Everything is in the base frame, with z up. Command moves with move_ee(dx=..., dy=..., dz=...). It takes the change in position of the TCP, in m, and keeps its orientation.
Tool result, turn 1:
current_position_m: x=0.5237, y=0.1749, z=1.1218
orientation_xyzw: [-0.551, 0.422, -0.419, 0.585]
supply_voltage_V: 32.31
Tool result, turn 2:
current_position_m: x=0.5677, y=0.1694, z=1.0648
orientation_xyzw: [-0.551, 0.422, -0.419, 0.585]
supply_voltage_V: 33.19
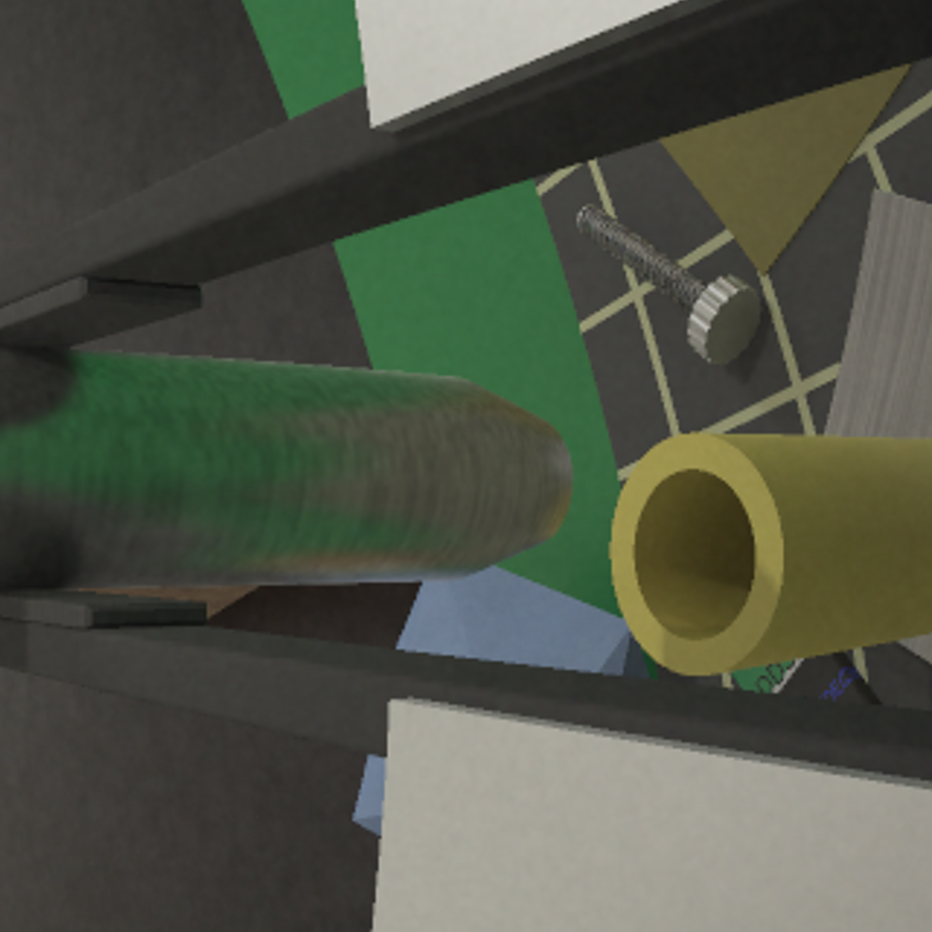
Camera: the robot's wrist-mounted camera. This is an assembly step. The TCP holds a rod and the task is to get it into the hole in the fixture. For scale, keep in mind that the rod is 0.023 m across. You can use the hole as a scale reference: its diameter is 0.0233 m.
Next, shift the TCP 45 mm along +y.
move_ee(dx=0.0000, dy=0.0450, dz=0.0000)
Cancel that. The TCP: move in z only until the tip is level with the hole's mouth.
move_ee(dx=0.0000, dy=0.0000, dz=-0.0377)
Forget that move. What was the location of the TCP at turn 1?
x=0.5237, y=0.1749, z=1.1218
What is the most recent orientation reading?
[-0.551, 0.422, -0.419, 0.585]
